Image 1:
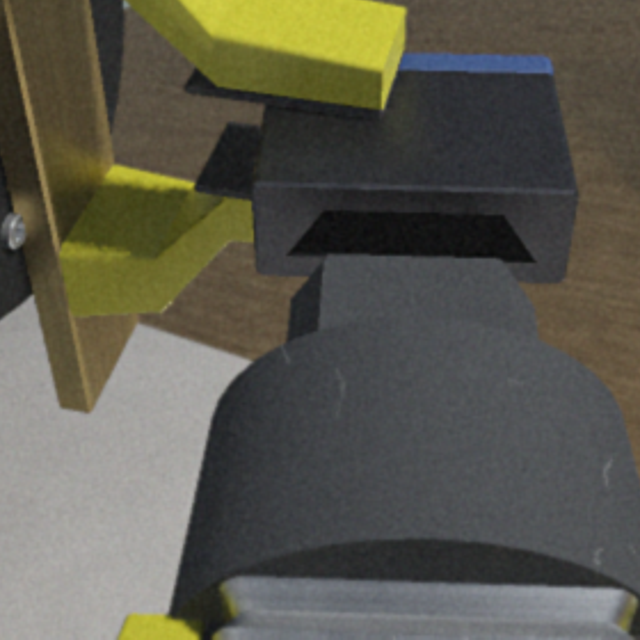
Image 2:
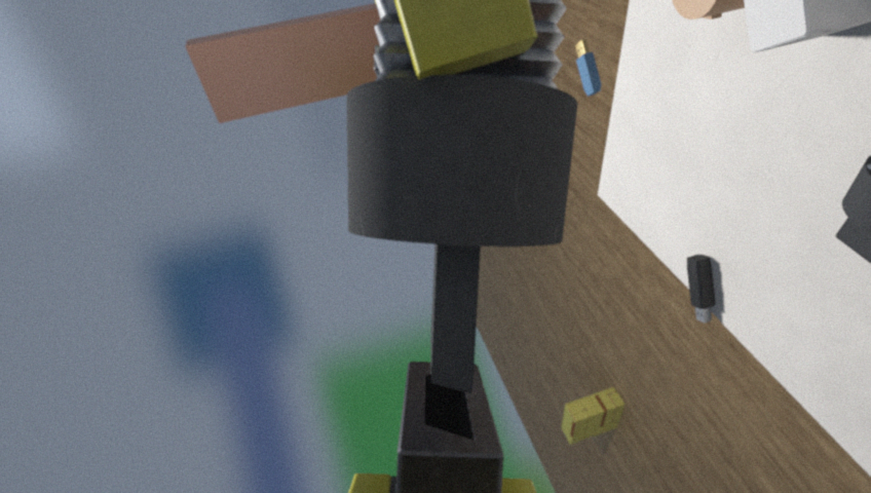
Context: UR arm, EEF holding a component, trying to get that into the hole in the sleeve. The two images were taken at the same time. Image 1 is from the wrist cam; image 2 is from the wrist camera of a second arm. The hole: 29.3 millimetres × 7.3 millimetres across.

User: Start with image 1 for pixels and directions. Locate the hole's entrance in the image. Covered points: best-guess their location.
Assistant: [412, 236]
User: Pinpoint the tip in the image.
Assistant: [412, 275]
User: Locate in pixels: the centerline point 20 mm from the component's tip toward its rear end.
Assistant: [416, 427]
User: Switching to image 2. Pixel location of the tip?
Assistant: [448, 362]
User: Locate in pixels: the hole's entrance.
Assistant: [446, 397]
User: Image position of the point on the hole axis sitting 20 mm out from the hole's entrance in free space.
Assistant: [451, 283]
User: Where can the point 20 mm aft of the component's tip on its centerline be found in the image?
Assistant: [453, 246]
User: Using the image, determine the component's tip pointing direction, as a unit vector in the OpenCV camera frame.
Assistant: [-0.04, 0.99, 0.10]
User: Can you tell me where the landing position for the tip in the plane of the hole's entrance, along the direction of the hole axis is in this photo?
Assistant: [446, 397]
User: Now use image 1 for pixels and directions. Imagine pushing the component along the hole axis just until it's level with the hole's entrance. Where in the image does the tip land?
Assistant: [412, 236]
